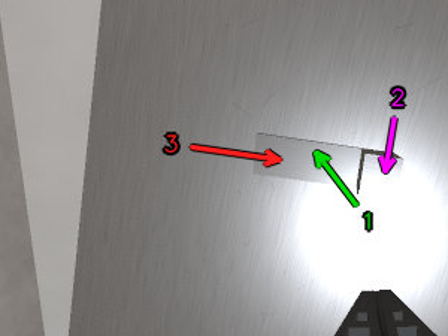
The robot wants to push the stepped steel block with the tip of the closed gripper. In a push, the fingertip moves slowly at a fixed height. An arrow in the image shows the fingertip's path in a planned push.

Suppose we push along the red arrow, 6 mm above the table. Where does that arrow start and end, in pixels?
From [192, 147] to [278, 159]

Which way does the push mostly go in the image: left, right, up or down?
right

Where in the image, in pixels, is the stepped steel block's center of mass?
[350, 168]

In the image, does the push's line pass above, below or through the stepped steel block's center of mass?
Through it

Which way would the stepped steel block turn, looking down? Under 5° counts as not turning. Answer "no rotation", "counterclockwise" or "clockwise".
no rotation
